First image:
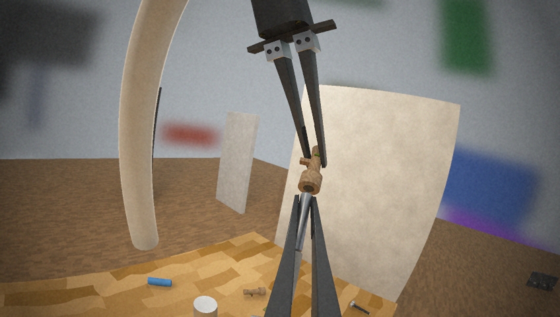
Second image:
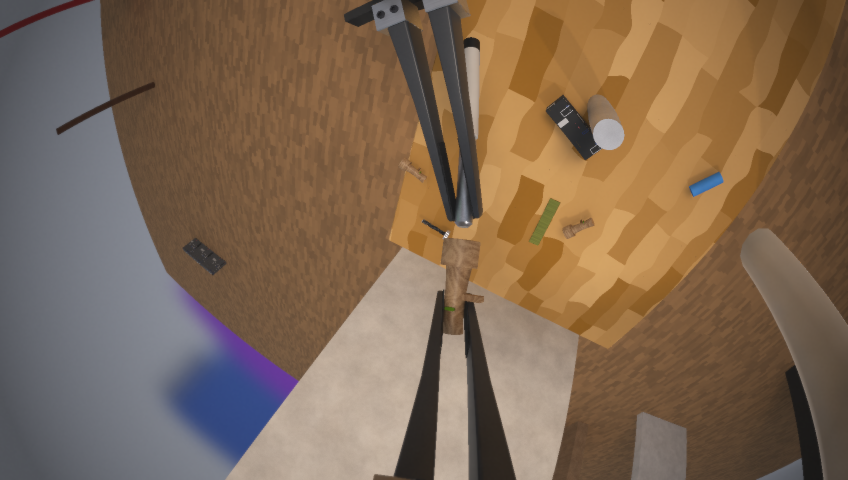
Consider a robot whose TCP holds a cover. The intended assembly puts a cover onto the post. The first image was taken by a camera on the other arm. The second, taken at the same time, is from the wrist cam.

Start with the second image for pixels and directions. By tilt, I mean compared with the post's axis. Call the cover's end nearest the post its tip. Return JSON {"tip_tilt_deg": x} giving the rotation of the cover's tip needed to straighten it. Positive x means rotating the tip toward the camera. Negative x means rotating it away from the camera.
{"tip_tilt_deg": -6}

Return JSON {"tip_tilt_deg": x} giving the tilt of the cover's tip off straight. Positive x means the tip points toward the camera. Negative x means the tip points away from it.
{"tip_tilt_deg": 6}

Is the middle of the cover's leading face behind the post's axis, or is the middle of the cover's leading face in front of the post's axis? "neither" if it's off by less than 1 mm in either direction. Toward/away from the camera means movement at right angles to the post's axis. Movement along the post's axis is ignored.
Behind

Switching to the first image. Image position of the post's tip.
x=306, y=193

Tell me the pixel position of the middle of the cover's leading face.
x=308, y=188

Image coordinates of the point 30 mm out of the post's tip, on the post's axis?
x=311, y=164

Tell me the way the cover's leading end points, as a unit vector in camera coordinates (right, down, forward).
[-0.29, 0.69, -0.66]

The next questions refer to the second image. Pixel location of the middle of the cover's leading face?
x=462, y=240

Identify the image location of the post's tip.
x=463, y=226

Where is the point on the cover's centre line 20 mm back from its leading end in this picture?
x=457, y=278

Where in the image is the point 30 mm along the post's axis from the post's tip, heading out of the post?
x=458, y=285

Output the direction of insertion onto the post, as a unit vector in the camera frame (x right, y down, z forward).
[0.09, -0.99, 0.14]

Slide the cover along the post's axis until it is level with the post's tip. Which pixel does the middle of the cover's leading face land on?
x=463, y=227

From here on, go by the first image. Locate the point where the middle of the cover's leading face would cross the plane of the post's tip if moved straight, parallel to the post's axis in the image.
x=307, y=195

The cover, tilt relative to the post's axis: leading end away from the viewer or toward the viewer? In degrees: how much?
5° toward

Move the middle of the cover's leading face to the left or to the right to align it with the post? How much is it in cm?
0.10 cm left
